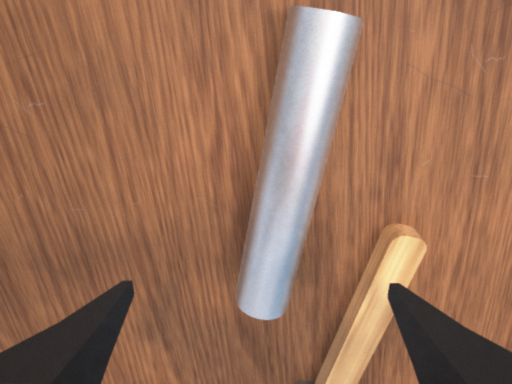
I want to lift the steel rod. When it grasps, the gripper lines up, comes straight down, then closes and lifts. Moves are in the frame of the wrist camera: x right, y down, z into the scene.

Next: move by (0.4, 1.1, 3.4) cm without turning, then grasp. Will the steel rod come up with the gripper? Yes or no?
No
